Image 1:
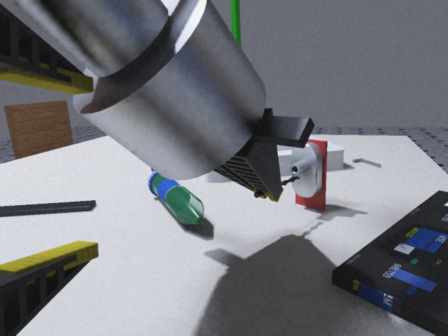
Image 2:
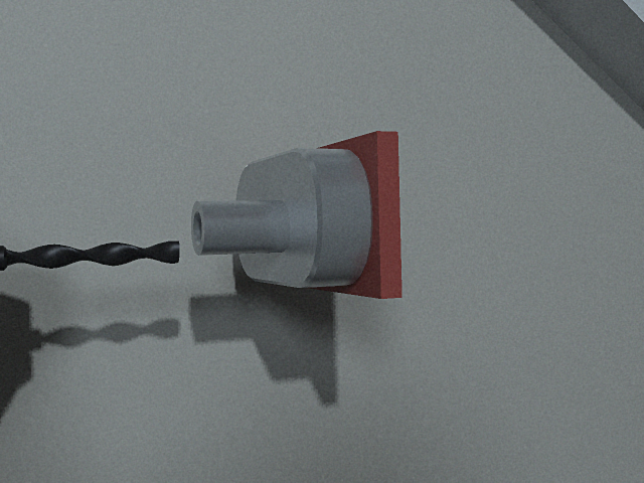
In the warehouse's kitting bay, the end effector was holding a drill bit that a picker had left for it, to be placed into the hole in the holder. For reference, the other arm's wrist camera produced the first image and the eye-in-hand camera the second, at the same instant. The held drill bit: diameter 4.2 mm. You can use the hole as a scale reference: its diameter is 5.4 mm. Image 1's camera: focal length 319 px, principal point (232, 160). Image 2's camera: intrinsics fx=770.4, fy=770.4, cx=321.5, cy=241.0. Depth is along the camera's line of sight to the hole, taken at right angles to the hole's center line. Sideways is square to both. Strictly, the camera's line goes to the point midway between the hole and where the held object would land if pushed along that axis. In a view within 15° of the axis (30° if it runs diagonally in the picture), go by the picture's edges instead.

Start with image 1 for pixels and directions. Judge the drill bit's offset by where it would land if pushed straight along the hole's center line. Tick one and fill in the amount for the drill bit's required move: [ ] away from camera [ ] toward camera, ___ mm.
Away from camera, 1.0 mm
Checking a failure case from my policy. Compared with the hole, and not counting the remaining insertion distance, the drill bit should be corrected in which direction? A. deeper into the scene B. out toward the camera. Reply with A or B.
A
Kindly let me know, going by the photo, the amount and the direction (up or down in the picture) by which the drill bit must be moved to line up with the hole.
Up, 6.8 mm
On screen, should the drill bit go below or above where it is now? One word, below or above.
above
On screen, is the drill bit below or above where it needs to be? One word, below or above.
below
